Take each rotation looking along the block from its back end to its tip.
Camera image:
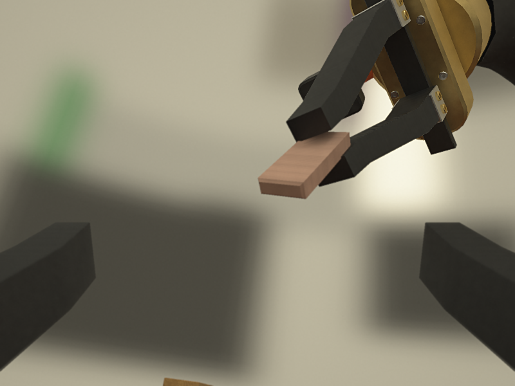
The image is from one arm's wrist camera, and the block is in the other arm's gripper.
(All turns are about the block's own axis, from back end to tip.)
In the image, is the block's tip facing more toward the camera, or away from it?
toward

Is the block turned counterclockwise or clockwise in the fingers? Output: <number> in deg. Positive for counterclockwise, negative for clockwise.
20.9

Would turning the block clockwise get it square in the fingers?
yes
